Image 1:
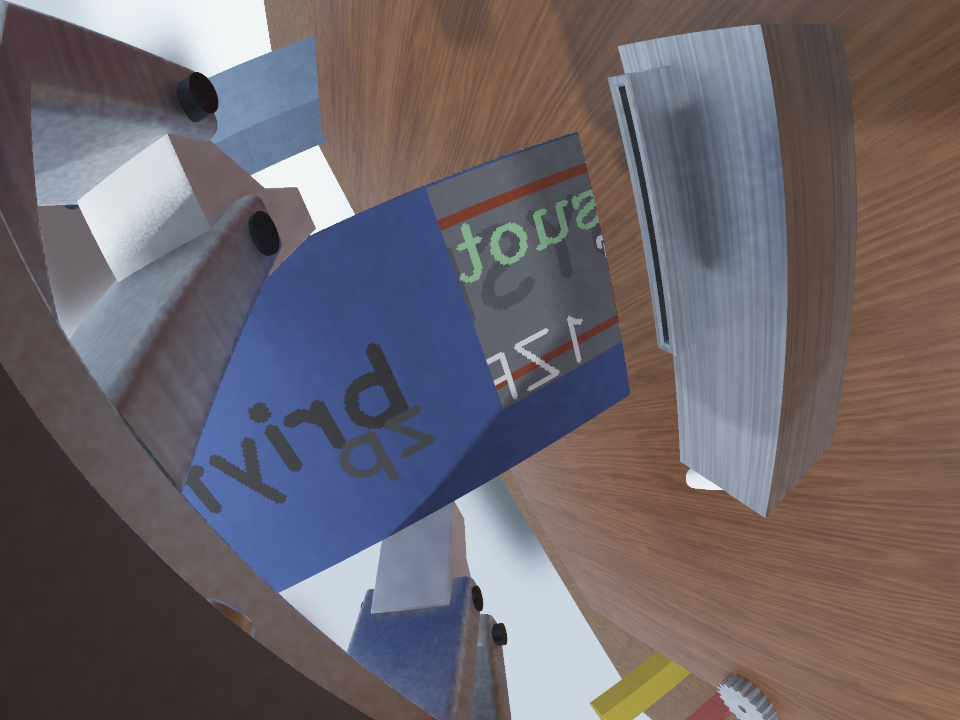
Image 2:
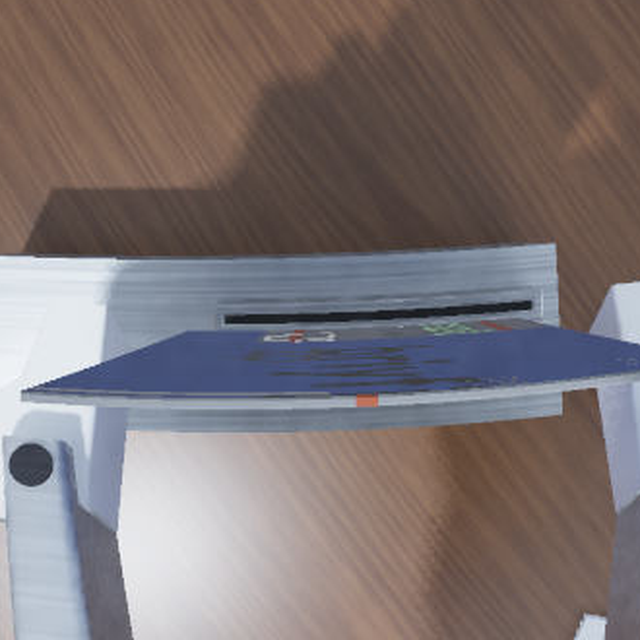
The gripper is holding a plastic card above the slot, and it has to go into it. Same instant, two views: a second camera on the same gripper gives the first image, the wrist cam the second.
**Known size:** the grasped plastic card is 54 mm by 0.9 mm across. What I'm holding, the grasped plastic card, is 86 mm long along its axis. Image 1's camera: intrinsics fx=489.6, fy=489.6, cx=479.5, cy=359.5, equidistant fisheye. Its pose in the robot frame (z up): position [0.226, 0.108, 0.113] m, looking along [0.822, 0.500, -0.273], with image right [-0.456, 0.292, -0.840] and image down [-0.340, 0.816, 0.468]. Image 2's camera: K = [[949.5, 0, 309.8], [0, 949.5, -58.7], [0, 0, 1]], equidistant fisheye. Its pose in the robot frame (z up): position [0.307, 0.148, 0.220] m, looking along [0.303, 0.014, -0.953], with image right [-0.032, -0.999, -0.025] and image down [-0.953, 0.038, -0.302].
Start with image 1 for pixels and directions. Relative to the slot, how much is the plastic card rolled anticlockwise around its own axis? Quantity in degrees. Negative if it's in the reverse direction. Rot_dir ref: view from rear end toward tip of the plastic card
0
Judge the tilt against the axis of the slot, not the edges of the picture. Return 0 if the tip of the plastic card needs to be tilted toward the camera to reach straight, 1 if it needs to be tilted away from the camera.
1
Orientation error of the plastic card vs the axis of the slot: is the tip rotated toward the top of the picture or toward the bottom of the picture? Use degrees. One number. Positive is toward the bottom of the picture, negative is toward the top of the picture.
1
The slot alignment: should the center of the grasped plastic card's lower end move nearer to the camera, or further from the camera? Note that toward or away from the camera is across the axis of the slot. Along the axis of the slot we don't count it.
Nearer
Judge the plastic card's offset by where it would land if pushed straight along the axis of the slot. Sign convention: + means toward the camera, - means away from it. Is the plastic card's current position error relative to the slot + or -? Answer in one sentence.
The error is -.
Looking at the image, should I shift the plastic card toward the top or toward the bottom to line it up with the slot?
Shift it toward the top of the image.
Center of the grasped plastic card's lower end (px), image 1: (609, 277)
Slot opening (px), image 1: (648, 227)
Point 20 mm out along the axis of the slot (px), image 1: (570, 266)
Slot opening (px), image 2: (379, 315)
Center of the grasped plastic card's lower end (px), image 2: (352, 330)
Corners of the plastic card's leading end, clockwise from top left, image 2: (195, 331), (508, 318), (508, 323), (195, 336)
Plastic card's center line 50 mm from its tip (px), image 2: (361, 357)
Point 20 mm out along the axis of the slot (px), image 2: (385, 326)
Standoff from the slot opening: 13 mm
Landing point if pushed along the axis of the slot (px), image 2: (351, 323)
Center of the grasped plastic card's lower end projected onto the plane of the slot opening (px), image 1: (656, 251)
